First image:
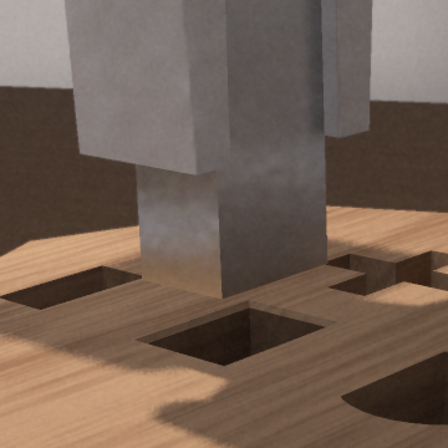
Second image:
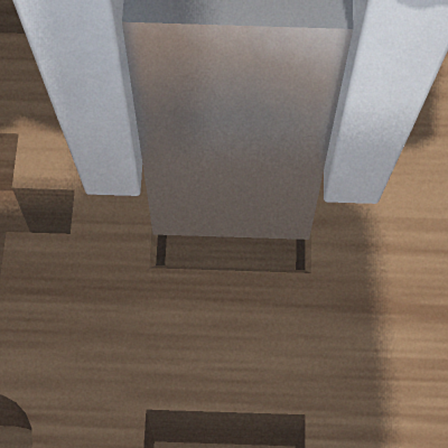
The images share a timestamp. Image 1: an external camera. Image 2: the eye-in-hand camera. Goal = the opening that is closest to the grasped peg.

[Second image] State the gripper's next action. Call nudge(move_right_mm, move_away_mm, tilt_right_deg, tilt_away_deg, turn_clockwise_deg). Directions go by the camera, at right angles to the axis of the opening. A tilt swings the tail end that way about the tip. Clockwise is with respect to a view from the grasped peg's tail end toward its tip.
nudge(0.1, 0.0, 0, 0, 0)
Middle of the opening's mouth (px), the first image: (237, 331)
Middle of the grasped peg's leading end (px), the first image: (235, 271)
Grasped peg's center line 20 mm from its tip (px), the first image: (230, 132)
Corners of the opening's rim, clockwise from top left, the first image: (142, 339), (249, 302), (330, 322), (224, 363)
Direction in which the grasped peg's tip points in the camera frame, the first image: [0.04, 0.97, 0.25]
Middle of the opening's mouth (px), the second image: (232, 216)
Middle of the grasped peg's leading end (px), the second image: (232, 187)
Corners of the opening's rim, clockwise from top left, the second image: (161, 167), (305, 172), (305, 267), (155, 262)
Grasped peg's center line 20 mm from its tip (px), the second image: (235, 106)
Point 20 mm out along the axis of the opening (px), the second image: (234, 144)
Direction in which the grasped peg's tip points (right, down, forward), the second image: [-0.01, 0.35, 0.94]
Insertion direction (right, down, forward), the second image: [-0.01, 0.35, 0.94]
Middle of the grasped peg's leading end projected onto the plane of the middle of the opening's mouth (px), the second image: (231, 216)
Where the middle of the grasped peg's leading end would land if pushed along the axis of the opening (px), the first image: (237, 330)
